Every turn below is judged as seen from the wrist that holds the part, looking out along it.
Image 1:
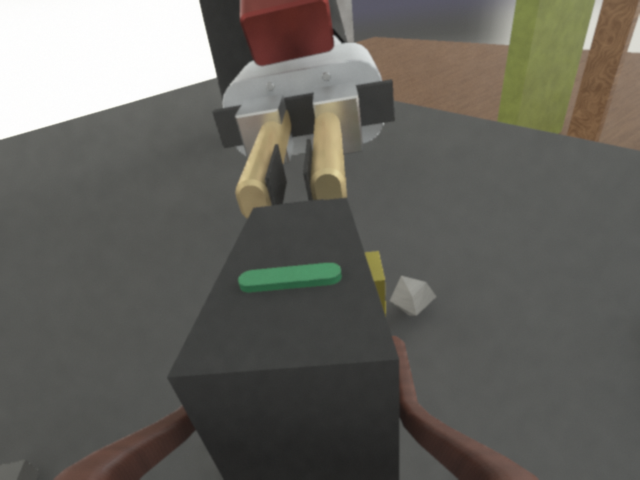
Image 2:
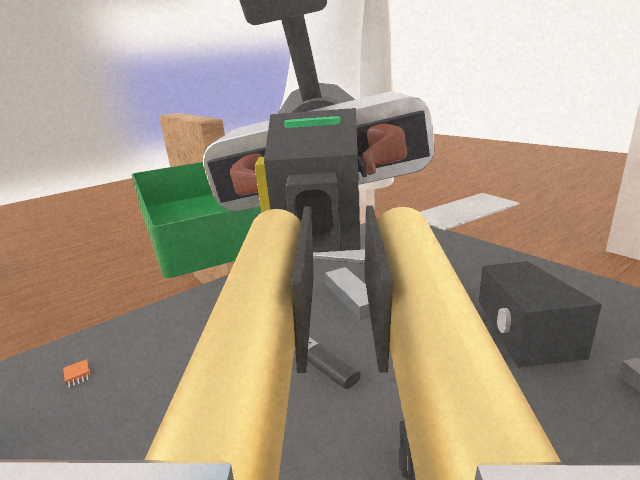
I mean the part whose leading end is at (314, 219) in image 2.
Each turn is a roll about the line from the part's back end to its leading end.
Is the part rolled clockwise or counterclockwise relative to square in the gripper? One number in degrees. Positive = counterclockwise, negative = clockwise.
+9
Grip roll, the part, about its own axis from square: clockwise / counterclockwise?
Counterclockwise
